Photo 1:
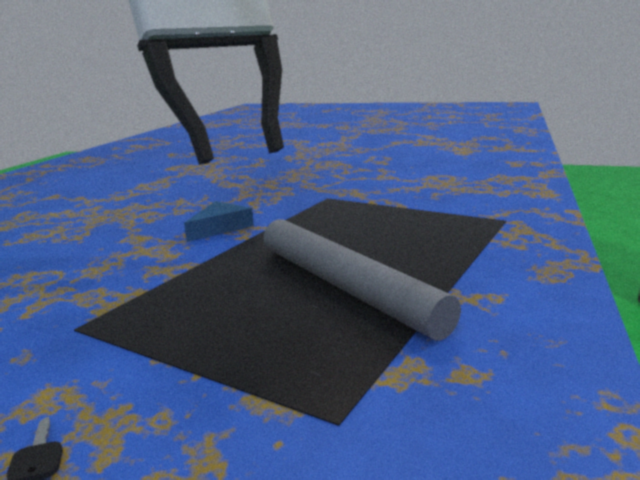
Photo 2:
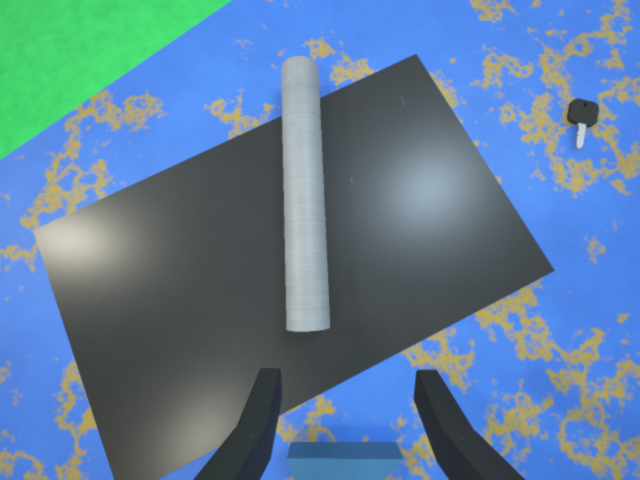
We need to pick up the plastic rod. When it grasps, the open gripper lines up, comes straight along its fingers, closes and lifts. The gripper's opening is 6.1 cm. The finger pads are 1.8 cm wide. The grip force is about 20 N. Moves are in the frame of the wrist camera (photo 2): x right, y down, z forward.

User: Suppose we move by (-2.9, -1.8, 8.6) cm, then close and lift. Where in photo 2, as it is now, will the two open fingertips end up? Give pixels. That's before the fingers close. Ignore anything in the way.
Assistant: (257, 304) and (338, 304)

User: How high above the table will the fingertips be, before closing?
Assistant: 1.4 cm

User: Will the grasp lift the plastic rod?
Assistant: Yes.
